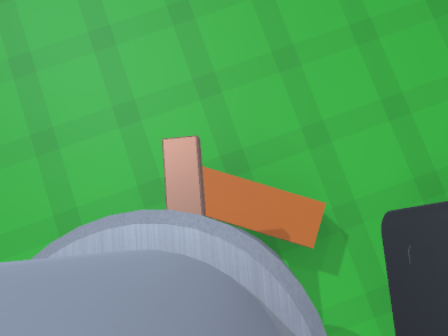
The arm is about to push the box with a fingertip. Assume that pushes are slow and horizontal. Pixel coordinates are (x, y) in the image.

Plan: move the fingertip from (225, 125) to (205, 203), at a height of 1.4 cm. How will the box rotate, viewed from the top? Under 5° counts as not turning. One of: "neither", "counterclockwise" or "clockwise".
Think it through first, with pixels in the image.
In the image, it goes mostly down.
The center of mass is at (256, 208).
The push's line passes left of the center of mass.
Pushing down, left of the center of mass, turns it counterclockwise.
Answer: counterclockwise
